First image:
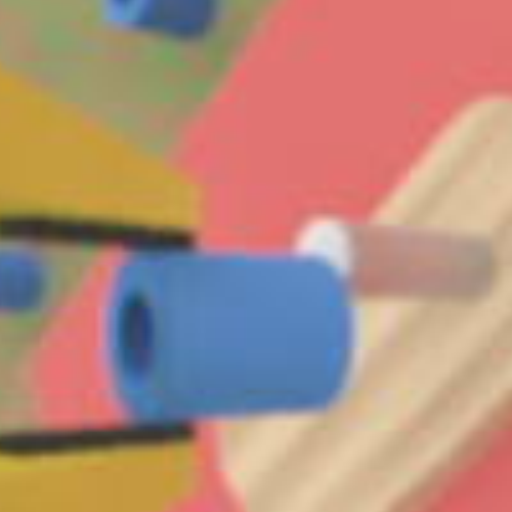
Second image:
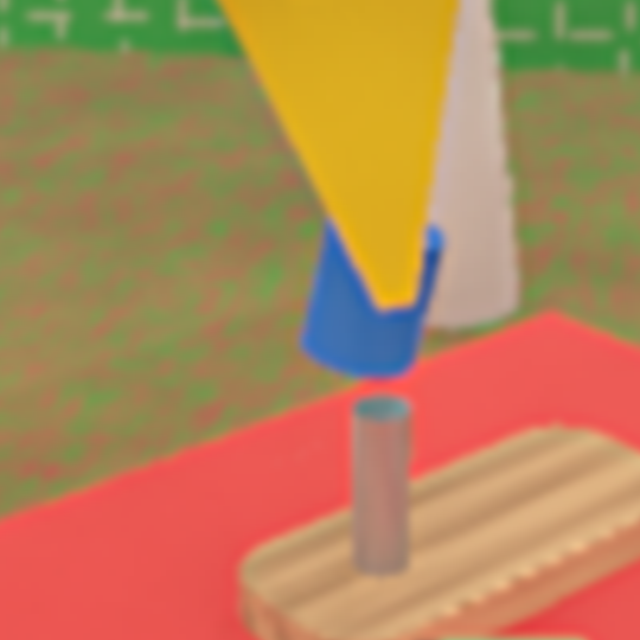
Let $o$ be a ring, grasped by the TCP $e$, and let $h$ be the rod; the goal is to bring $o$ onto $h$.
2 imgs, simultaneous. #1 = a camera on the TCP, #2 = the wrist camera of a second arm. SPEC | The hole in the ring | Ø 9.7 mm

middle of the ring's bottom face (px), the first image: (313, 333)
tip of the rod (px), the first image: (322, 258)
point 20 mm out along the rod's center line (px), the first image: (188, 250)
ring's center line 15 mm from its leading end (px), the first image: (192, 335)
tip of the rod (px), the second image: (381, 407)
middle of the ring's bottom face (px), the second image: (357, 354)
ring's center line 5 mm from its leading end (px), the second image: (364, 325)
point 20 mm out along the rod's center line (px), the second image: (381, 286)
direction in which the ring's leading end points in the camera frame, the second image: [-0.21, 0.87, 0.44]
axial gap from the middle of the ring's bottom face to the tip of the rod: 4.9 mm
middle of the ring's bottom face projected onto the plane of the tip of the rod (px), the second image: (357, 382)
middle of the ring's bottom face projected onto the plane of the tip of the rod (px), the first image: (343, 333)

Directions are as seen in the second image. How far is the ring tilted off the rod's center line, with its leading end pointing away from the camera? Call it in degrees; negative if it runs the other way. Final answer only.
-1

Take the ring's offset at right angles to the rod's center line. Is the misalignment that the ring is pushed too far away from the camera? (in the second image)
Yes

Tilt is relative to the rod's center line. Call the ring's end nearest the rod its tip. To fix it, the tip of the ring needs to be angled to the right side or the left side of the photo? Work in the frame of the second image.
It needs to be angled to the right side.

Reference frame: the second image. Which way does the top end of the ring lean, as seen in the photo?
Right
